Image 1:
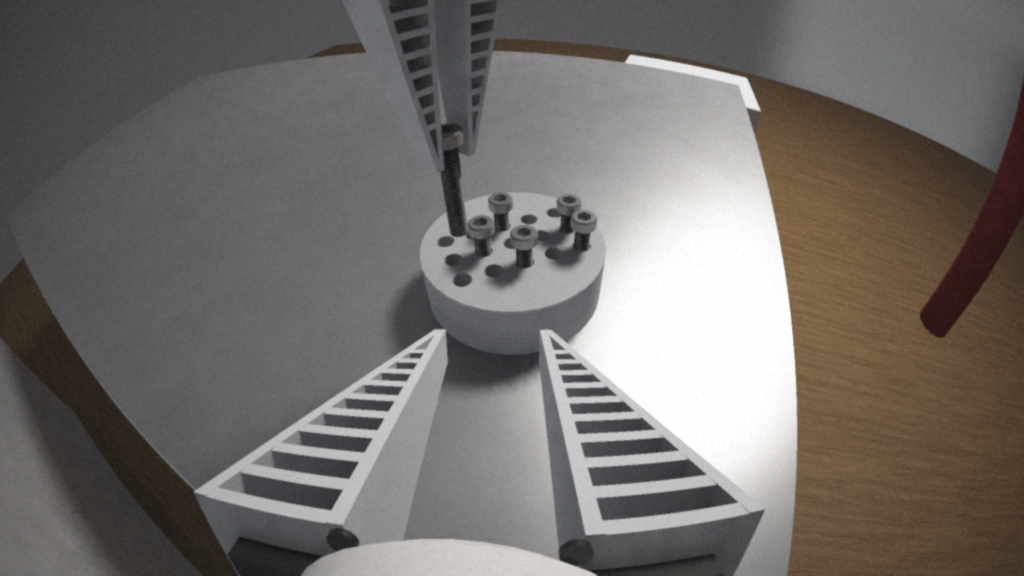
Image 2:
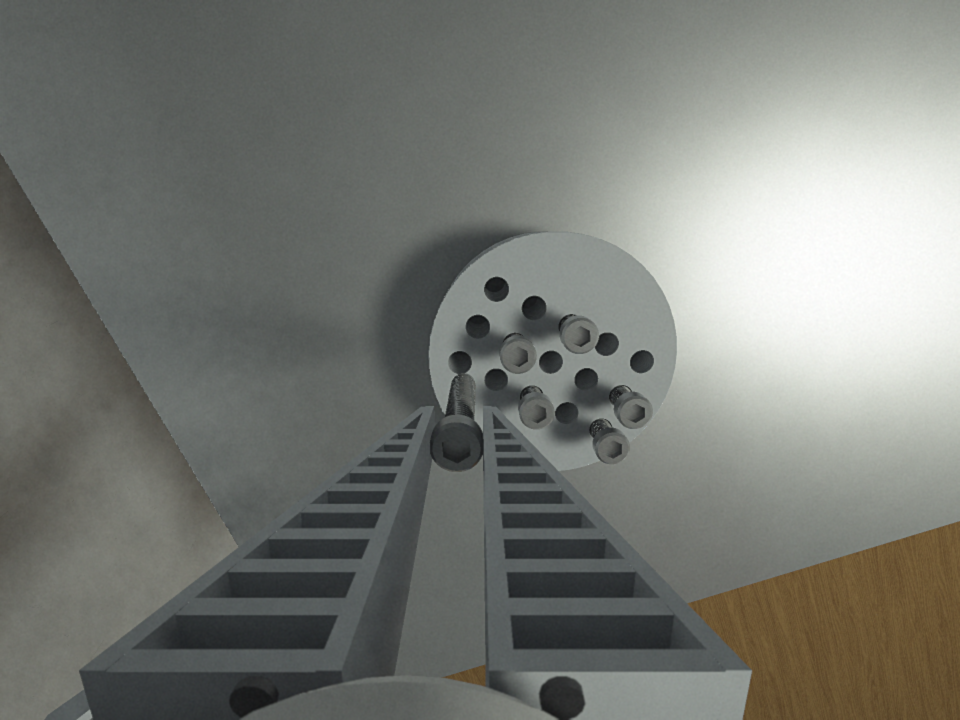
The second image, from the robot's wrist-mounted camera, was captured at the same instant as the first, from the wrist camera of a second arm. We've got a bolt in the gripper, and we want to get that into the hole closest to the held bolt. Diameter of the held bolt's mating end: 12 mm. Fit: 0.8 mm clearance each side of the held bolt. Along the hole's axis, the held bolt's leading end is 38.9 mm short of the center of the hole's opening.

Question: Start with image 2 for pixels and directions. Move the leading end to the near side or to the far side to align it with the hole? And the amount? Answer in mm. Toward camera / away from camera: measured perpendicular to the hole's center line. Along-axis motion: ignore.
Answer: 0.5 mm to the far side
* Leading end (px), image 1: (459, 232)
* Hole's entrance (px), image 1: (462, 279)
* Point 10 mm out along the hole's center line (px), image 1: (460, 269)
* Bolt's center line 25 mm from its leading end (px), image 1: (454, 198)
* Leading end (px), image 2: (463, 384)
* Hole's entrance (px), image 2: (459, 362)
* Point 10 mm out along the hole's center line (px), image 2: (459, 367)
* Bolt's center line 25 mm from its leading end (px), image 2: (461, 402)
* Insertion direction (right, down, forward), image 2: [0.00, -0.26, 0.96]
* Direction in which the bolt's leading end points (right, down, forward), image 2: [0.00, -0.26, 0.96]
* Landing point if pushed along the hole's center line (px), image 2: (465, 362)
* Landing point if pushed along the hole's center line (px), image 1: (465, 277)
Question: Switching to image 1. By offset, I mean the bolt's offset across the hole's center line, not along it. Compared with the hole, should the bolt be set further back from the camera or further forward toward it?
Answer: Further forward
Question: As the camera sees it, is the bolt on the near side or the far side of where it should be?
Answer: the far side
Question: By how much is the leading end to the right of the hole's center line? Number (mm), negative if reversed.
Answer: 2.6
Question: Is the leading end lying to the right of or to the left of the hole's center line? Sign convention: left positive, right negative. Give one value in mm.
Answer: -2.6
